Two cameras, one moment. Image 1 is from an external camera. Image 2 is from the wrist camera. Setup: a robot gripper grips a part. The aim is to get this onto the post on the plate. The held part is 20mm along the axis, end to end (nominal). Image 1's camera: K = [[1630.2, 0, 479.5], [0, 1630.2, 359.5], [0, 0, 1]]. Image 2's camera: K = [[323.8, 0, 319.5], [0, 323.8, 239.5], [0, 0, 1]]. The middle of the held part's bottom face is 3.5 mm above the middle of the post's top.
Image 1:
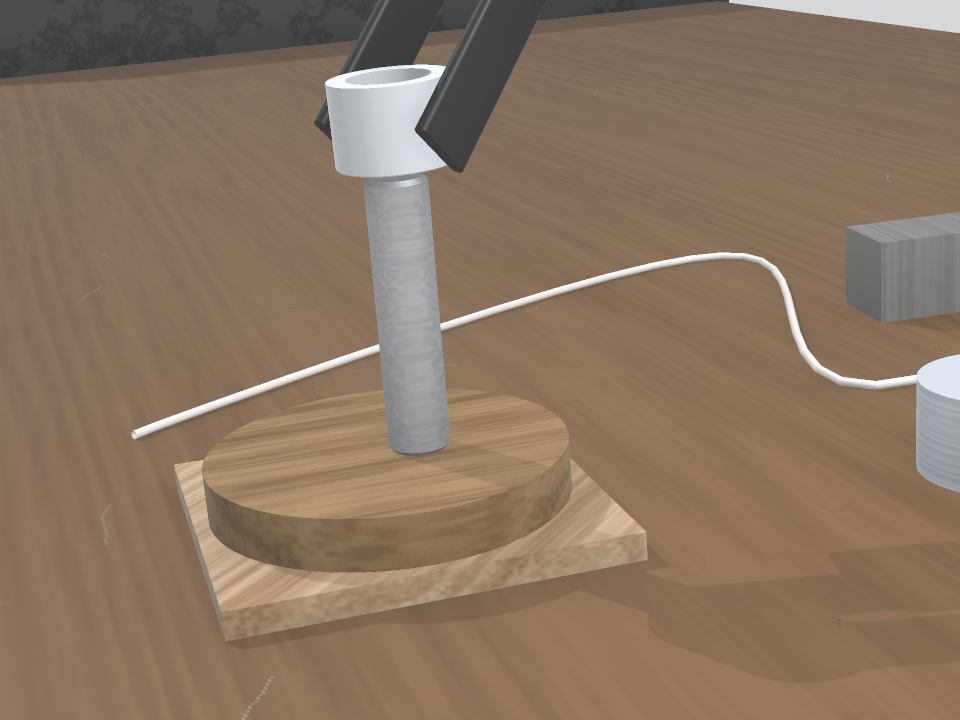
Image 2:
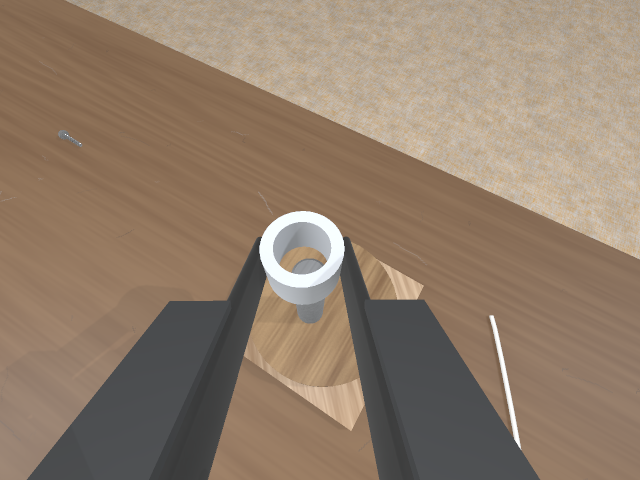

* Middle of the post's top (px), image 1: (395, 176)
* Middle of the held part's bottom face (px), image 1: (398, 162)
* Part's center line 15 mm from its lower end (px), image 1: (390, 97)
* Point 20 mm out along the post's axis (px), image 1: (387, 89)
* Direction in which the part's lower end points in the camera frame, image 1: [0.10, 0.94, 0.33]
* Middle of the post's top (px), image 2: (309, 274)
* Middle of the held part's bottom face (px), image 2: (303, 269)
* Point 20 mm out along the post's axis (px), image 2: (309, 255)
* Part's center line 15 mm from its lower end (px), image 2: (302, 253)
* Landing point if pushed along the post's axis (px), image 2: (303, 272)
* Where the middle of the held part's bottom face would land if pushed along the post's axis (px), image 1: (399, 178)
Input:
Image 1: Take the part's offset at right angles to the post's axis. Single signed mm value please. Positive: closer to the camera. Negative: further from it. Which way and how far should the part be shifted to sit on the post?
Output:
-2.3
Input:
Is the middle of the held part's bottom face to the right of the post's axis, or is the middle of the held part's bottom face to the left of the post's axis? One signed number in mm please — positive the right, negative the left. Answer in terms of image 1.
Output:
0.9
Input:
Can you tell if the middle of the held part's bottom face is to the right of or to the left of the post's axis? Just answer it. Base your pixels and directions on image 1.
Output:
Right
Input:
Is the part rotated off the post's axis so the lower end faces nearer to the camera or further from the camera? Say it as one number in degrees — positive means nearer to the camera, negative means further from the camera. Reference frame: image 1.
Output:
-2
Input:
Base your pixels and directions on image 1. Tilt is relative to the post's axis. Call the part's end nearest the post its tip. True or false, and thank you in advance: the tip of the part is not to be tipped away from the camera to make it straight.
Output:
True
